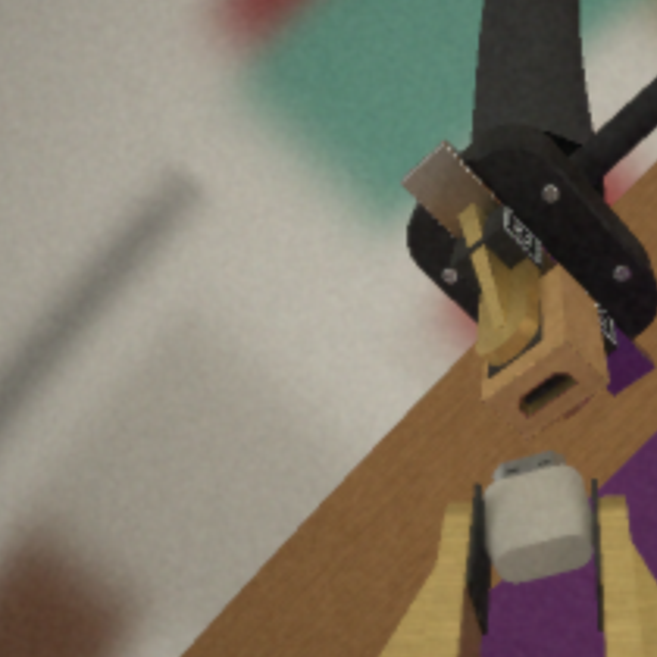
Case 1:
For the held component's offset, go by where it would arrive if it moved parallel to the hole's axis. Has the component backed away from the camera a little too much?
No

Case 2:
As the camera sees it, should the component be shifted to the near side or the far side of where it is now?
the far side

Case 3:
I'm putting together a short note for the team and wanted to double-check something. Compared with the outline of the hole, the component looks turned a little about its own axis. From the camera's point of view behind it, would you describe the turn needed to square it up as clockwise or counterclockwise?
Counterclockwise

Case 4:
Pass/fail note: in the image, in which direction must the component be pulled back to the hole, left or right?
Right

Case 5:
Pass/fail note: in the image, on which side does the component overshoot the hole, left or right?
Left

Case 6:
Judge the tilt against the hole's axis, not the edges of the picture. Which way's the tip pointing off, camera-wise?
Away from the camera.

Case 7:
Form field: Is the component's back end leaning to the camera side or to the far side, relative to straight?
The back end leans 13° to the camera side.

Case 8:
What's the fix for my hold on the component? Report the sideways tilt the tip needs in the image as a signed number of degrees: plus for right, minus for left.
4°
